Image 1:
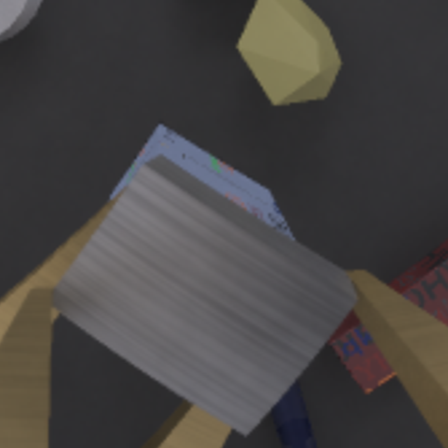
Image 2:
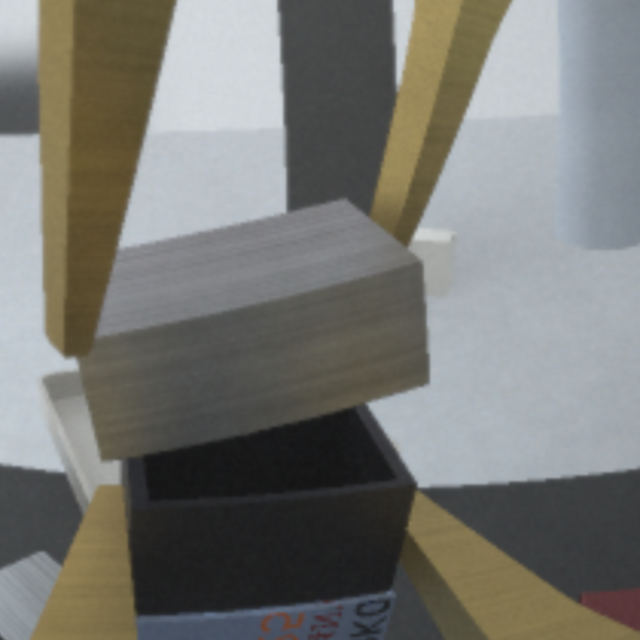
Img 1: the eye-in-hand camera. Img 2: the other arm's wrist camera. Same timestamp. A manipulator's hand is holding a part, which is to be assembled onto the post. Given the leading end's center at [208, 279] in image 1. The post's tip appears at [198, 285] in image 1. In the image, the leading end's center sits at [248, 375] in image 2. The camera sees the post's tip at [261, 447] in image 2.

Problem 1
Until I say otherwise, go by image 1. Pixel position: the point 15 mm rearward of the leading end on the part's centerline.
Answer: [199, 301]
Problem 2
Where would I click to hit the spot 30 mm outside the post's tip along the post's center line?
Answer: [203, 351]
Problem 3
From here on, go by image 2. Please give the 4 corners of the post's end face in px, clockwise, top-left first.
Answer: [122, 407], [360, 394], [417, 483], [131, 508]
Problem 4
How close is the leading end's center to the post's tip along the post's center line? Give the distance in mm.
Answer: 9.6 mm
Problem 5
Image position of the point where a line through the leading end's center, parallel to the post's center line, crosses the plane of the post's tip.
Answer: [243, 429]
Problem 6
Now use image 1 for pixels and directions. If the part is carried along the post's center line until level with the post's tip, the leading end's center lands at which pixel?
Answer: [206, 262]
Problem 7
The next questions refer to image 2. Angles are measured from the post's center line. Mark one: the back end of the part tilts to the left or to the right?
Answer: left
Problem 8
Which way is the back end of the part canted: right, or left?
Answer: It's canted left.
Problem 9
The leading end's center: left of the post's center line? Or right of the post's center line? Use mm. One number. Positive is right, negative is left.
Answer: -2.9
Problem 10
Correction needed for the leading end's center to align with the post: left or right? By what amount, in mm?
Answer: Right, 2.9 mm
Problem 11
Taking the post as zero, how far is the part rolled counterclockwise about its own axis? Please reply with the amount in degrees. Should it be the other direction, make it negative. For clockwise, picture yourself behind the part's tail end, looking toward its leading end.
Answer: 0
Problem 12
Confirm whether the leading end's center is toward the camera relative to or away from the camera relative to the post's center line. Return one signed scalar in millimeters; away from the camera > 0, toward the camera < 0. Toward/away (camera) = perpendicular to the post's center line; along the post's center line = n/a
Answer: +4.8
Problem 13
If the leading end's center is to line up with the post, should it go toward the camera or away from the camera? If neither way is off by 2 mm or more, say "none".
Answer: Toward
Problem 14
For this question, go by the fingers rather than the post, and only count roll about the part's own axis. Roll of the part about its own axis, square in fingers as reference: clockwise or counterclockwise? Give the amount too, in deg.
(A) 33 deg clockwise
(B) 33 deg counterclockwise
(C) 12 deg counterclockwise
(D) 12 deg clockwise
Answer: A
